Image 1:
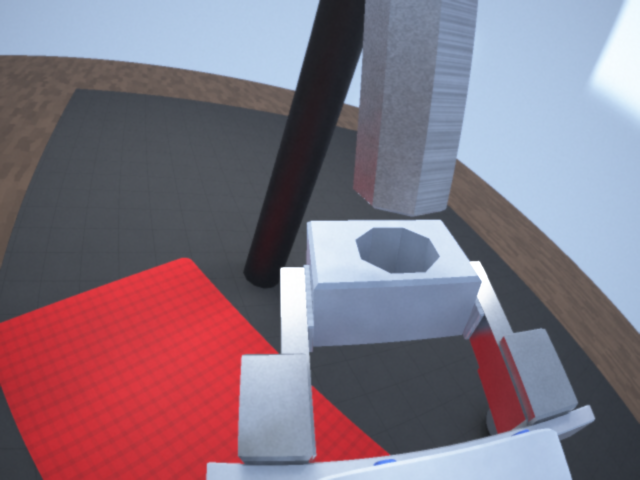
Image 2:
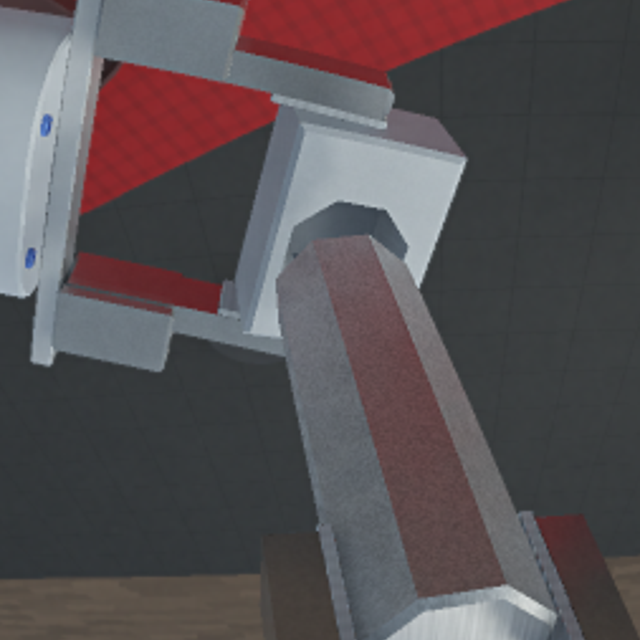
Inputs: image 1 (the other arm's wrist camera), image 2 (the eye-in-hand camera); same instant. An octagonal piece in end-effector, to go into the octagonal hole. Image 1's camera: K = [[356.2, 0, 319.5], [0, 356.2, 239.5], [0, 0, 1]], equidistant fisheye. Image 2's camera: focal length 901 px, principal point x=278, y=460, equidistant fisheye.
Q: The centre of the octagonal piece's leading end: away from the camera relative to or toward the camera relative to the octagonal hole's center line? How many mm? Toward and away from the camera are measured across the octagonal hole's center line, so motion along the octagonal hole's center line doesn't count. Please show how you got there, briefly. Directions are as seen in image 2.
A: Image 2: tip at x=341, y=292, octagonal hole at x=345, y=258
Image 1: tip at x=402, y=194, octagonal hole at x=397, y=248
Let g be the gap along the axis, d the offset away from image 2's camera, and s the offset to the right in image 2
s ≈ -3.4 mm
In image 2 it looks 6.5 mm out along the axis: 0.52 g + 0.86 d + 0.01 s = 6.5
In image 1 it looks 16.2 mm out along the axis: 0.84 g + 0.43 d + 0.32 s = 16.2
Solving: g = 24.2 mm, d = -7.0 mm
So: toward, 7.0 mm
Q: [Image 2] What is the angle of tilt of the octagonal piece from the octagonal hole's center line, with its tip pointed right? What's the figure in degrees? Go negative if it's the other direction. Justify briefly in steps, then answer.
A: Tip at x=341, y=292
50 mm back along its center line: x=391, y=446
If it were straight, that would be at x=393, y=446
The difference has a component of 2.0 px left
At about 5.94 px/mm, that's 2.0 / 5.94 = 0.3 mm
Its back end leans asin(0.3 / 50) = 0° that way
So: 0
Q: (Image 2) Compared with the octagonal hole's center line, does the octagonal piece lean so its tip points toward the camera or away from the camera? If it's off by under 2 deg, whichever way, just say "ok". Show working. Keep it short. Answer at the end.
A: If it were straight, the octagonal piece would be seen about 33° from end-on
It's seen about 33° from end-on
Its back end leans 33 - 33 = 0°
So: ok
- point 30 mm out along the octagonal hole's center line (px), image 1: x=410, y=168
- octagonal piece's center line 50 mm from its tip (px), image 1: x=421, y=23
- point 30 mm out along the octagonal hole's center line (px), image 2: x=371, y=327
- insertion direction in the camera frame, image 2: [-0.12, -0.66, 0.74]
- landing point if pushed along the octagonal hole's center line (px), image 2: x=323, y=239
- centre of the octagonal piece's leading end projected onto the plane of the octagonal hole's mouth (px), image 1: x=391, y=259
